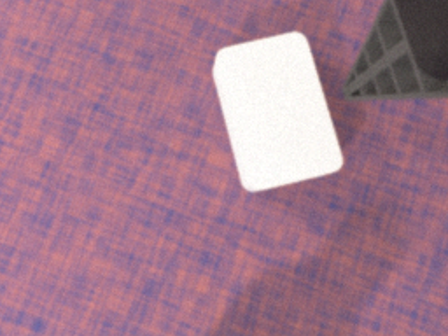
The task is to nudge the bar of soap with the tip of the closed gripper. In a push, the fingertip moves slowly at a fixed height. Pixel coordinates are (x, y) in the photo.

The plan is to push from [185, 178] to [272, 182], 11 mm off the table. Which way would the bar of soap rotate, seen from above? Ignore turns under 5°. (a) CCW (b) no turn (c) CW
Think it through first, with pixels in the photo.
In the photo, it goes mostly right.
The center of mass is at [273, 113].
The push's line passes below the center of mass.
Pushing right, below the center of mass, turns it counterclockwise.
Answer: a
